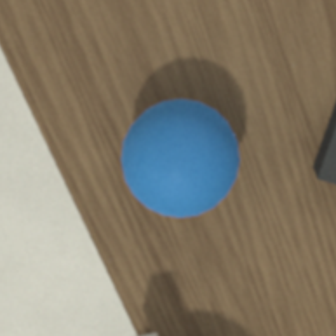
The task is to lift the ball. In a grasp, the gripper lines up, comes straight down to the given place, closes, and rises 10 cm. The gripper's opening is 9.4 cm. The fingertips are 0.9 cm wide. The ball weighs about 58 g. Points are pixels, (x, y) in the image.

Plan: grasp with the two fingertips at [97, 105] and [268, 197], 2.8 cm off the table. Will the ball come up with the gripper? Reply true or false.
true
